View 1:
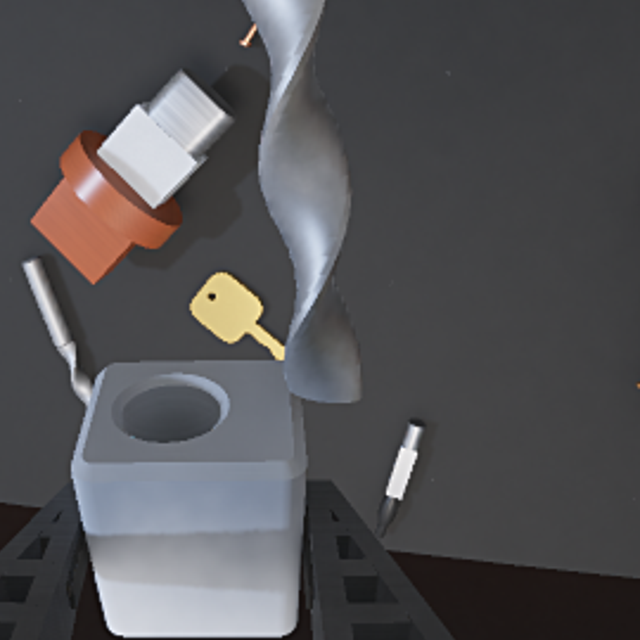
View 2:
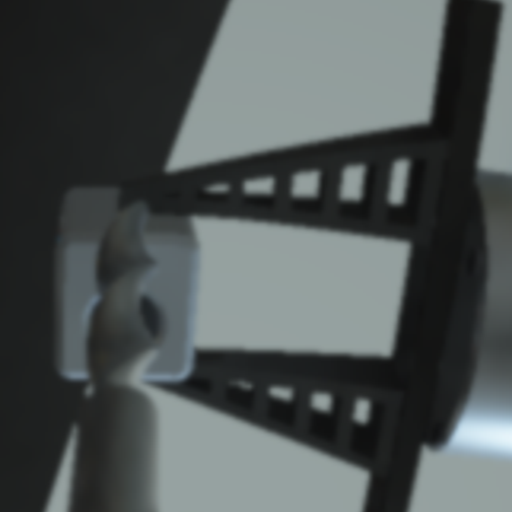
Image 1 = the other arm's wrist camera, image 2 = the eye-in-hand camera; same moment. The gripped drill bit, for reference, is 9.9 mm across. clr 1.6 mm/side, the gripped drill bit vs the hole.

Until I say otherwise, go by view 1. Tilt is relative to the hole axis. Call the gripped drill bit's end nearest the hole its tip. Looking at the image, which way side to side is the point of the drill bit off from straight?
Right
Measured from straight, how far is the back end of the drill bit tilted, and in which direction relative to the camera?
2°, away from the camera
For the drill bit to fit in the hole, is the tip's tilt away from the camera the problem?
No
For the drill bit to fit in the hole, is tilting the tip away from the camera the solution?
Yes
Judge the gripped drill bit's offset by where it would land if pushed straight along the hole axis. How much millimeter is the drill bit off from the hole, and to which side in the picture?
19.7 mm to the right
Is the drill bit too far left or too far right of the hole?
right
